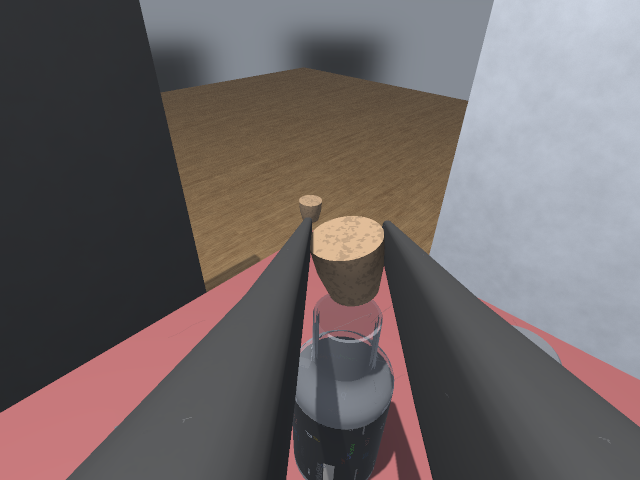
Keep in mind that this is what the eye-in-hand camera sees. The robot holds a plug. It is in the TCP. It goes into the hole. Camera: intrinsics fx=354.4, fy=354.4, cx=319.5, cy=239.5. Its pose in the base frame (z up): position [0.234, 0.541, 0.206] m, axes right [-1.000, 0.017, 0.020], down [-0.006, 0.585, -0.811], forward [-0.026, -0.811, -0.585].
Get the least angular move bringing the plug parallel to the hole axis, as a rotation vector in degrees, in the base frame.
[-1, -11, 0]

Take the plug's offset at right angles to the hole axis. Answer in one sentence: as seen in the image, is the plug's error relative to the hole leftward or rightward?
Its error is rightward.

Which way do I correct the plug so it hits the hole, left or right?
left

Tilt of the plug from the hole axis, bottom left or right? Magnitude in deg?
right, 11°

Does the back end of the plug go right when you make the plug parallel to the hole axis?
yes

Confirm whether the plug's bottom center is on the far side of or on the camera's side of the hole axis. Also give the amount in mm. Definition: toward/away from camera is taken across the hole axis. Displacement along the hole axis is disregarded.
0 mm

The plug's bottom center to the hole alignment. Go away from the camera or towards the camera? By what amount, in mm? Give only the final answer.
0 mm

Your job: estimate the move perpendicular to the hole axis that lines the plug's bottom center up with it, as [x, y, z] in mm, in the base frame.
[1.1, -0.5, 0.0]

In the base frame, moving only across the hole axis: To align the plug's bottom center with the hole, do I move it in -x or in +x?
+x

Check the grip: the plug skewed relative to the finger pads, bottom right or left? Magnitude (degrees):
right, 11°

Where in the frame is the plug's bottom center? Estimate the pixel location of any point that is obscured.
(353, 287)

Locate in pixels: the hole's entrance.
(347, 314)

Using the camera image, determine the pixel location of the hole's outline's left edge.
(316, 310)

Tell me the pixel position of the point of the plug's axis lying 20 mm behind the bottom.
(346, 242)

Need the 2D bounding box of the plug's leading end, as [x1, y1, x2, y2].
[328, 271, 379, 306]

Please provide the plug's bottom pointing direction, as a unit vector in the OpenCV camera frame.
[0.17, 0.81, 0.57]

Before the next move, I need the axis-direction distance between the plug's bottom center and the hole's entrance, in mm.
14 mm

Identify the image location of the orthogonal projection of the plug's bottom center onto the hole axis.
(350, 286)

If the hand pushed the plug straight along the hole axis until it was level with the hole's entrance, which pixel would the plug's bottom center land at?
(350, 315)

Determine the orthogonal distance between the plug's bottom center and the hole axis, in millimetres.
1 mm
